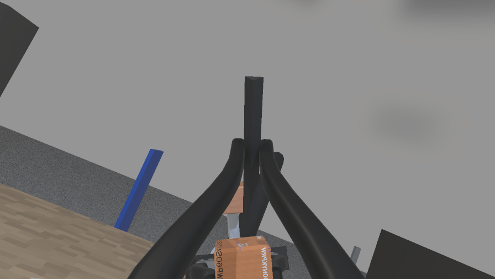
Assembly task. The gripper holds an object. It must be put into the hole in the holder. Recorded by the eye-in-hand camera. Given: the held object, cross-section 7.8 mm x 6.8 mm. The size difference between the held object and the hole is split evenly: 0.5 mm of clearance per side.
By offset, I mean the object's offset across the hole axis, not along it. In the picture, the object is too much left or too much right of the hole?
Too much right
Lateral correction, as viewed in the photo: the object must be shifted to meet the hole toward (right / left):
Left
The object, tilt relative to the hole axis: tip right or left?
Left
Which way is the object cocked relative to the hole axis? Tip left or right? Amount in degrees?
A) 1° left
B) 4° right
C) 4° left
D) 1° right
C
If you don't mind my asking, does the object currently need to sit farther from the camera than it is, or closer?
farther
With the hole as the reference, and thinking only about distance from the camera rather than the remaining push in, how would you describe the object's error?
Closer to the camera than the target
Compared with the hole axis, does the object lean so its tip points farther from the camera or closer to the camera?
Farther
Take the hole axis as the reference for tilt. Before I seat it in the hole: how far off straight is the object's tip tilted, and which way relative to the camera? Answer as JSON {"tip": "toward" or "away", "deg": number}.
{"tip": "away", "deg": 35}
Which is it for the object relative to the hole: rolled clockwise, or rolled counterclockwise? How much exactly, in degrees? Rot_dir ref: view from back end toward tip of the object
Unclear from this view: somewhere between 35° clockwise and 2° clockwise. A closer look or another angle would help.
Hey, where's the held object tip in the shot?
(249, 219)
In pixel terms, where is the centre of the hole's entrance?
(242, 241)
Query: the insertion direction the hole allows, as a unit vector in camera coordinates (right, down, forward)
[0.07, 0.99, -0.13]
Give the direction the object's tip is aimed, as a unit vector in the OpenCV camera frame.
[-0.02, 0.89, 0.45]
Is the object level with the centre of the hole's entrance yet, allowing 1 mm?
No
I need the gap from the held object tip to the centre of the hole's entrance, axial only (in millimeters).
13 mm
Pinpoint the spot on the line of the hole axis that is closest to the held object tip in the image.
(241, 217)
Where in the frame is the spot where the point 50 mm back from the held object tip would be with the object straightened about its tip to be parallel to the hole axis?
(243, 129)
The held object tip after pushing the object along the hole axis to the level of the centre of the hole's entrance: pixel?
(251, 245)
